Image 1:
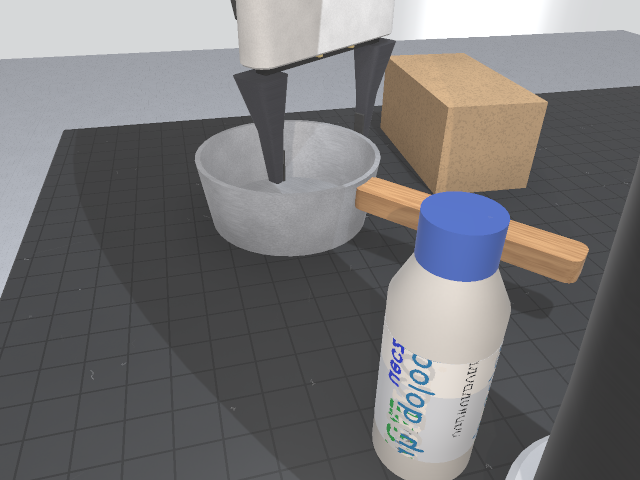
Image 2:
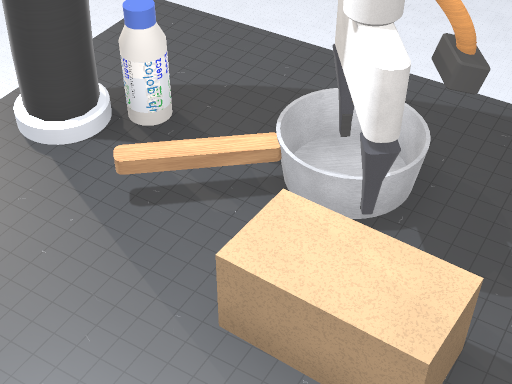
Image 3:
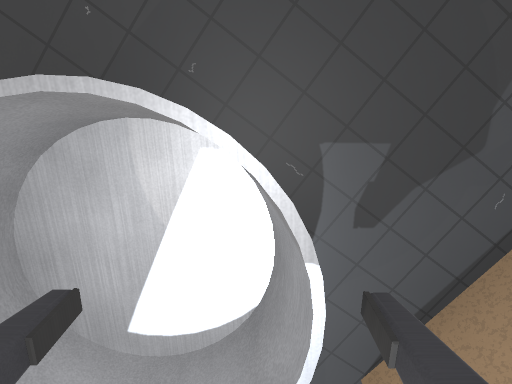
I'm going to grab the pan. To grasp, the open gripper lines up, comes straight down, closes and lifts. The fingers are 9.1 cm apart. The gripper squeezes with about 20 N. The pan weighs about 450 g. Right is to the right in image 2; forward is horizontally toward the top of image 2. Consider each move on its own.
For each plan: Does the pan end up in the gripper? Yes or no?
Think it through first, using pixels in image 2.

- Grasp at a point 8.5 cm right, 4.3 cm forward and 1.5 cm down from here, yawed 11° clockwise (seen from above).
Open fingertips: (450, 187) and (441, 122)
Their height above the table: 1.8 cm
Way in: clear.
Between the pads: nothing. They close 1.5 cm to the side of it.
Answer: No

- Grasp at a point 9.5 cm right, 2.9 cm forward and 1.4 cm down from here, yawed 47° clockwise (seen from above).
Open fingertips: (431, 187) and (486, 138)
Their height above the table: 1.9 cm
Way in: clear.
Between the pads: nothing. They close 0.7 cm to the side of it.
Answer: No
